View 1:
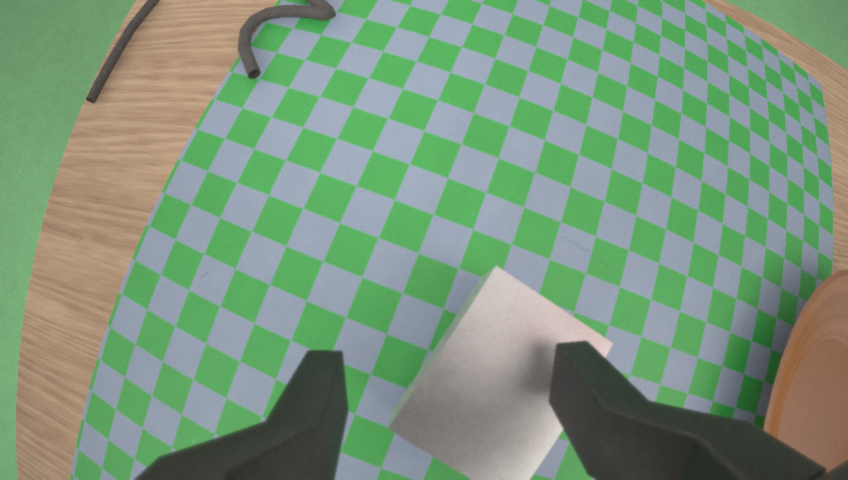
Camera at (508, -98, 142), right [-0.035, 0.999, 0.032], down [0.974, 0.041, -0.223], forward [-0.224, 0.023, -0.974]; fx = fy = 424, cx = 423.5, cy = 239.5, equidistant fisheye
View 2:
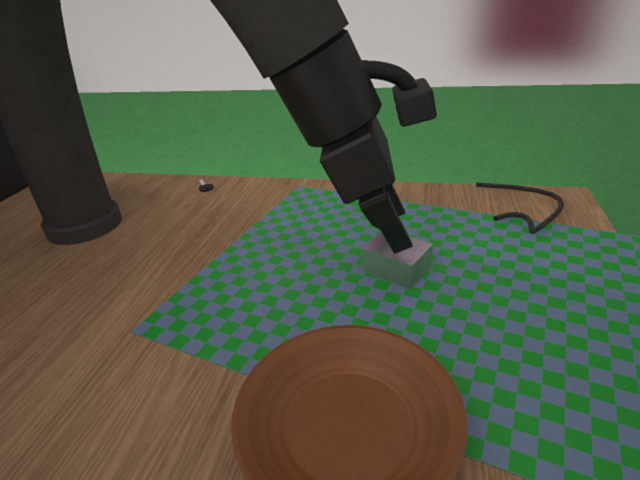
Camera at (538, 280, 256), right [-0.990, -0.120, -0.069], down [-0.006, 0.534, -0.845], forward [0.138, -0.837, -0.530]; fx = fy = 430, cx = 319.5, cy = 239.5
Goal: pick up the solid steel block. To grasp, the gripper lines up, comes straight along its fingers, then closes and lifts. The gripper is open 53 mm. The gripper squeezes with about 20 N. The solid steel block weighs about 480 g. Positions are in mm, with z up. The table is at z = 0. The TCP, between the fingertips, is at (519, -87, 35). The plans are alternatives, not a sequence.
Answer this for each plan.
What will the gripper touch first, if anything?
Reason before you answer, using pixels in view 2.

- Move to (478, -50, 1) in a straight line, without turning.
Path of the gripper's tip: (399, 230) to (445, 282)
Height above the table: 35 mm to 1 mm
After 7 mm, a finger hits the solid steel block at (399, 260).
Answer: The solid steel block

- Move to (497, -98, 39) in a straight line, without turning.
Path of the gripper's tip: (399, 230) to (422, 221)
Height above the table: 35 mm to 39 mm
Nothing is in the way.
Answer: Nothing

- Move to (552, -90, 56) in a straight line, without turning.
Path of the gripper's tip: (399, 230) to (365, 210)
Height above the table: 35 mm to 56 mm
Nothing is in the way.
Answer: Nothing

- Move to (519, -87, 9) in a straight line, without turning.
Path of the gripper's tip: (399, 230) to (399, 252)
Height above the table: 35 mm to 9 mm
After 4 mm, a finger hits the solid steel block at (393, 257).
Answer: The solid steel block

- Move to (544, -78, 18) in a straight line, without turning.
Path of the gripper's tip: (399, 230) to (374, 249)
Height above the table: 35 mm to 18 mm
After 7 mm, a finger hits the solid steel block at (387, 257).
Answer: The solid steel block
